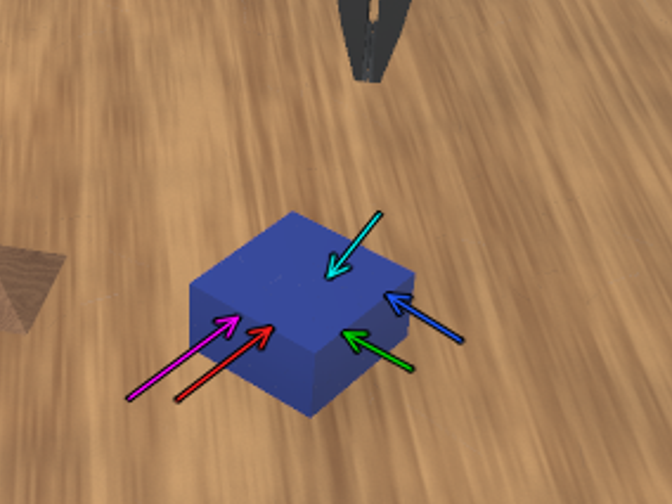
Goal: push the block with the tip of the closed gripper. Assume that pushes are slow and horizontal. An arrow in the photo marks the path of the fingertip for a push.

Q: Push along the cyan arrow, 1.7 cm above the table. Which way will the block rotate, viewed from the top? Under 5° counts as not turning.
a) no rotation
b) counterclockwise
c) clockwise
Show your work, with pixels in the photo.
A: The push goes from (379, 214) to (329, 276).
In the photo, it goes mostly down.
The center of mass is at (301, 310). Projected to the push's height, it's at (301, 304).
The push's line passes through the center of mass.
Pushing down, through the center of mass, slides it with almost no turn.
Answer: a
